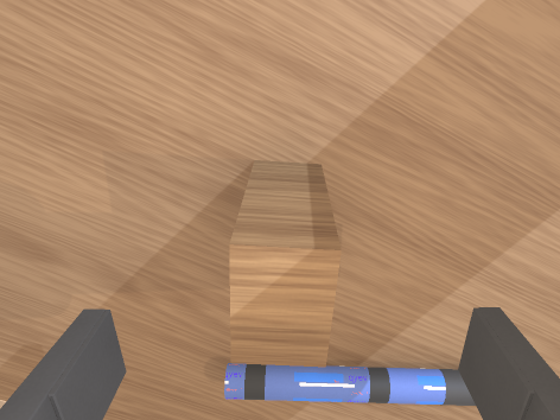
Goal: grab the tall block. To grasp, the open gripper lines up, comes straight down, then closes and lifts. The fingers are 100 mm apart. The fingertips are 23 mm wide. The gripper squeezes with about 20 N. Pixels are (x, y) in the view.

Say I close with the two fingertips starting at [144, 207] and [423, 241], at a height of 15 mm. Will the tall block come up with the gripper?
Yes.
